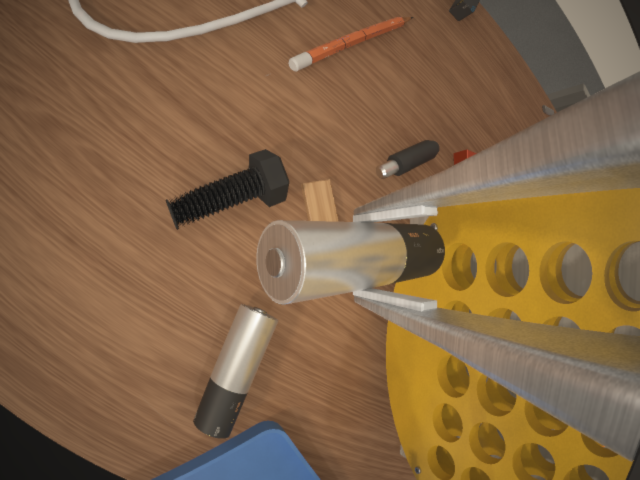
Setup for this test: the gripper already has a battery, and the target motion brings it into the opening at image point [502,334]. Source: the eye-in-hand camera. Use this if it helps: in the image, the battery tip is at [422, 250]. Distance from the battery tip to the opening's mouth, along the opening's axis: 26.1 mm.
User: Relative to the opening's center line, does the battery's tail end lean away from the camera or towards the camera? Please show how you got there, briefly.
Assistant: If it were straight, the battery would be seen about 48° from end-on
It's seen about 30° from end-on
Its tail end leans 48 - 30 = 18° towards the camera, so its leading end points away from the camera
So: towards

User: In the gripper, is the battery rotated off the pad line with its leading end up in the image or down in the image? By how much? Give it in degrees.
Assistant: 2° up

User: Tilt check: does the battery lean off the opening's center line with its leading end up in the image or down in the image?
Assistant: up

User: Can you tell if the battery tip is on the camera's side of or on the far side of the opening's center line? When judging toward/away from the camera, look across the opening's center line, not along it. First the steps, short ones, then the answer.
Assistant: Leading end at [422, 250], opening at [502, 334]
Gap along the axis ≈ 26.1 mm
Pushed straight in, it lands at [464, 249]
Its miss has a component of 27.6 px away from the camera
Scale that way ≈ 1.79 px/mm
Offset = 27.6 / 1.79 = 15.4 mm
So: far side

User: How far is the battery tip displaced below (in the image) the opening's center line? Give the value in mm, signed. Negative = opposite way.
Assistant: -39.0

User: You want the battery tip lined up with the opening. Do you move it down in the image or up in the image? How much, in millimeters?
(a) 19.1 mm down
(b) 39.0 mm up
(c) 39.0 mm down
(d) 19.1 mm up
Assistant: c
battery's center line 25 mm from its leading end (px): [386, 253]
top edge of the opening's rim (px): [500, 308]
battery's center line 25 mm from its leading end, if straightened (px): [371, 251]
